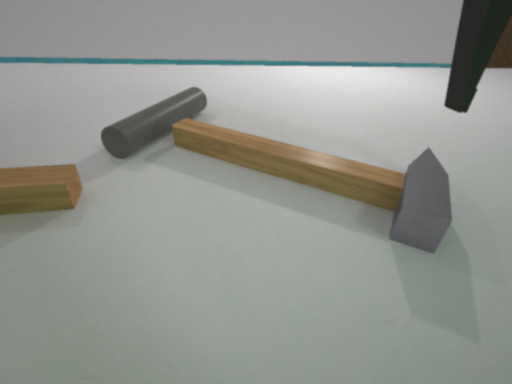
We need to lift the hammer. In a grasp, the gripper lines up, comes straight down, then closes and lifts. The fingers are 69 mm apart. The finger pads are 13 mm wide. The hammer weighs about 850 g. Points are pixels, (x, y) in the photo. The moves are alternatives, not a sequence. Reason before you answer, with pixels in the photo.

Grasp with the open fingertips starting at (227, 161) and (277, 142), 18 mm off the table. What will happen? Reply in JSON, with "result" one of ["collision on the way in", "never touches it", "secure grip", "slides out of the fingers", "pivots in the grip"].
Way in: clear.
The fingers overlap it by 6 mm from their tips.
Width at the pads: 35 mm
Once gripped, the pads press on it about 20° from head-on.
Weight: about 850 g
Center of mass: (401, 191), 136 mm horizontally from the middle of where it's gripped
That's more twist than the pads can resist.
Answer: {"result": "pivots in the grip"}

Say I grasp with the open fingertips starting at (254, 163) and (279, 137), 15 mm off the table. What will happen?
Way in: clear.
The fingers overlap it by 8 mm from their tips.
Width at the pads: 29 mm
Once gripped, the pads press on it about 5° from head-on.
Weight: about 850 g
Center of mass: (401, 191), 131 mm horizontally from the middle of where it's gripped
That's more twist than the pads can resist.
Answer: It swings in the fingers, since they grip too far from its center of mass.
